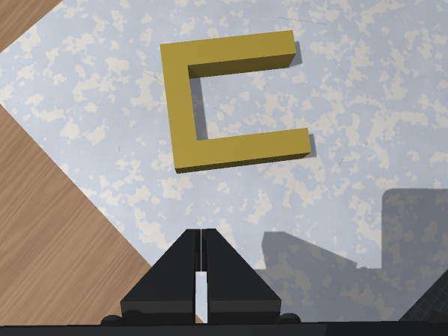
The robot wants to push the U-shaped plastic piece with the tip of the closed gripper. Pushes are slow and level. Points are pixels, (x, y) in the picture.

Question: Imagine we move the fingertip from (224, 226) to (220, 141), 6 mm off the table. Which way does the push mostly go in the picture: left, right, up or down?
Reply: up

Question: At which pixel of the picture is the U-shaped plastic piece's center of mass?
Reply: (221, 104)

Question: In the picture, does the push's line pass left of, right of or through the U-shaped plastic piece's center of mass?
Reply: Through it

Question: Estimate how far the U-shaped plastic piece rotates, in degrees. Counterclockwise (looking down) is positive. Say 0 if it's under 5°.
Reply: 0
